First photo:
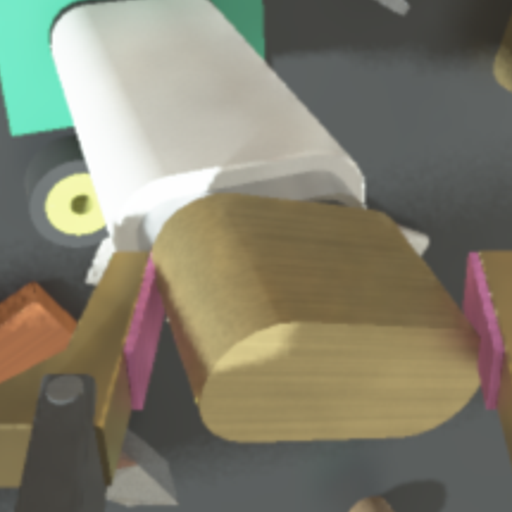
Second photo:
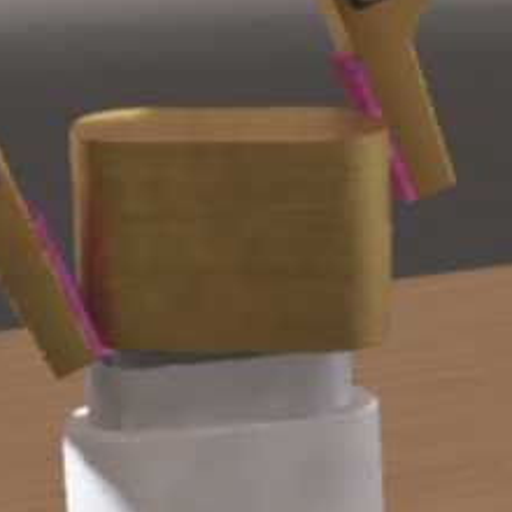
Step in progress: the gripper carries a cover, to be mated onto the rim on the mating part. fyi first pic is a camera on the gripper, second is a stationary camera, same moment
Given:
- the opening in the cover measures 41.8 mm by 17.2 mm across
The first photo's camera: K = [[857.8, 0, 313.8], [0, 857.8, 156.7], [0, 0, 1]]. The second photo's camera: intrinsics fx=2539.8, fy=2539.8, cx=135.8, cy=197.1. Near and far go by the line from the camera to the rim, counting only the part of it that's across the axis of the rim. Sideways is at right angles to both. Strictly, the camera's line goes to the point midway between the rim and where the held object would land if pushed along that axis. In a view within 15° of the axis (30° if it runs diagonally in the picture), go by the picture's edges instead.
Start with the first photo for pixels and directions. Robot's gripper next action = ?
Swing the cover's tail end 4.6° toward the camera, pivoting on its leading end. Twist it 20.6° counterclockwise, as seen from its tail end. Move the cover 2.4 mm left and 1.5 mm toward the camera. Then push it straight on.
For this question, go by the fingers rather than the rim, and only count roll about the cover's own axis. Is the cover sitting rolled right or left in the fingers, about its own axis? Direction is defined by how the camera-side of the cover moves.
Right
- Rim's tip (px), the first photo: x=261, y=246
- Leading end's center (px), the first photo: x=282, y=253
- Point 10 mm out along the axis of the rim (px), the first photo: x=280, y=277
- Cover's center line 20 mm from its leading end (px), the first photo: x=325, y=330
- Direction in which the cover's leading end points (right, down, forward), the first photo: [-0.36, -0.51, 0.78]
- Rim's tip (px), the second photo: x=217, y=350
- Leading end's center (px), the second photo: x=235, y=330
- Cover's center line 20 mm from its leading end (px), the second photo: x=231, y=201
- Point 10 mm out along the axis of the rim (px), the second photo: x=213, y=284
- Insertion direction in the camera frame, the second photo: [0.06, 0.98, 0.17]
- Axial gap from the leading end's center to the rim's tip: 2.8 mm
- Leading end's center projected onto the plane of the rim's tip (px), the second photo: x=236, y=348
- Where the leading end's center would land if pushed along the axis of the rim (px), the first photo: x=277, y=244
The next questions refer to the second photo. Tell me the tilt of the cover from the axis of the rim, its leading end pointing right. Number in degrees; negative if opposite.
-1.2
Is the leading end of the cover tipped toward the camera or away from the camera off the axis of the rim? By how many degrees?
4.9° away
